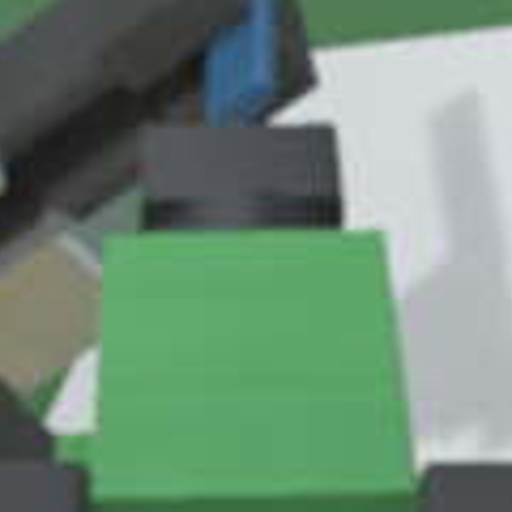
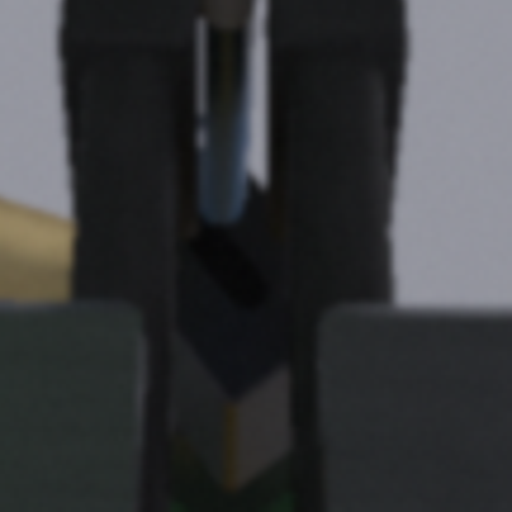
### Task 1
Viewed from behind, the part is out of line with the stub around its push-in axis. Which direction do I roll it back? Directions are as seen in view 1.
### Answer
Counterclockwise
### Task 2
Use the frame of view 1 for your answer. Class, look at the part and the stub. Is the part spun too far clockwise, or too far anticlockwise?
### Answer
clockwise
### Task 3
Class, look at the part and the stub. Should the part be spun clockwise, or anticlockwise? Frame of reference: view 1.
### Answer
anticlockwise
